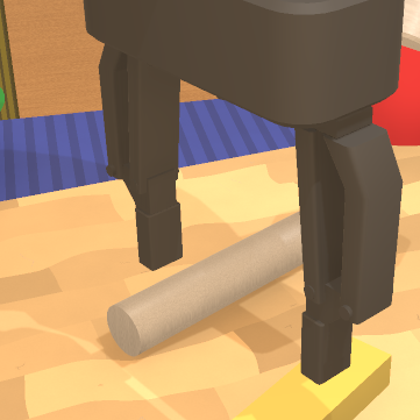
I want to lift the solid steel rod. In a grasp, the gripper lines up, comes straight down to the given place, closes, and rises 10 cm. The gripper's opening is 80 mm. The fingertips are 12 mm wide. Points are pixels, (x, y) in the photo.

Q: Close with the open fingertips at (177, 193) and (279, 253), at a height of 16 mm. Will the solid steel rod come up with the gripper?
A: No.
